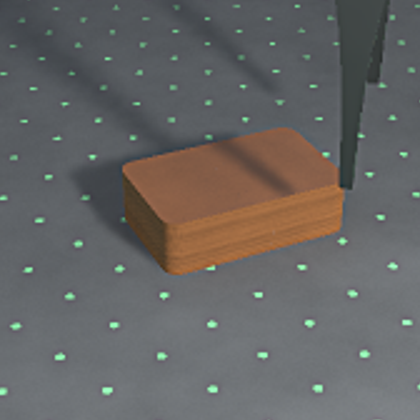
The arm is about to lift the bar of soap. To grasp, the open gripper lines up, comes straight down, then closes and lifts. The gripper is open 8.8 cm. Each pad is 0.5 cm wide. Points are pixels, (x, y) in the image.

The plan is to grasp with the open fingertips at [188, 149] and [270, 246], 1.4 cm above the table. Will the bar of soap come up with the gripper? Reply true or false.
true
